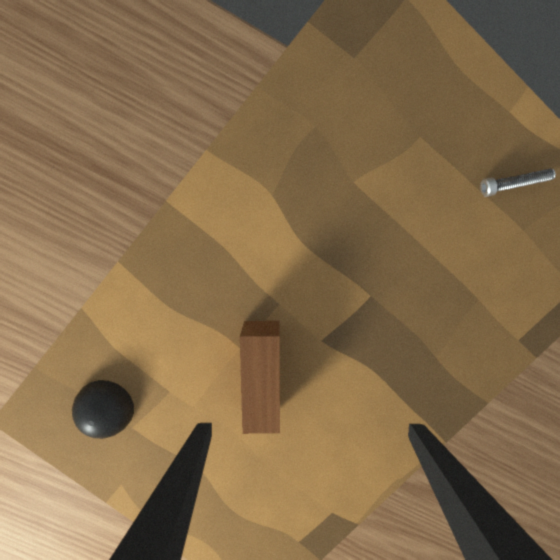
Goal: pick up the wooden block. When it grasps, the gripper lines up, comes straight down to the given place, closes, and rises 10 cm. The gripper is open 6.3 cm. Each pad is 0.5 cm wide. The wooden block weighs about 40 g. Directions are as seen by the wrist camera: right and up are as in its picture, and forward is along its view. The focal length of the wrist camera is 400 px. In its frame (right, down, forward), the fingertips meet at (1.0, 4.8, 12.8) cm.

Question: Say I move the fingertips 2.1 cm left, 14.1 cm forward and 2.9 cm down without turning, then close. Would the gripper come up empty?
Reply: Yes

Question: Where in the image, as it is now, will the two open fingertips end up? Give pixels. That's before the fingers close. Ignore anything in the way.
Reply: (215, 393) and (309, 393)

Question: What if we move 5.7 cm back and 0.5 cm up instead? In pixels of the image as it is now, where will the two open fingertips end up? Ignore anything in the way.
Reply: (157, 520) and (510, 522)

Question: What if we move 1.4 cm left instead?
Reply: (168, 428) and (364, 429)
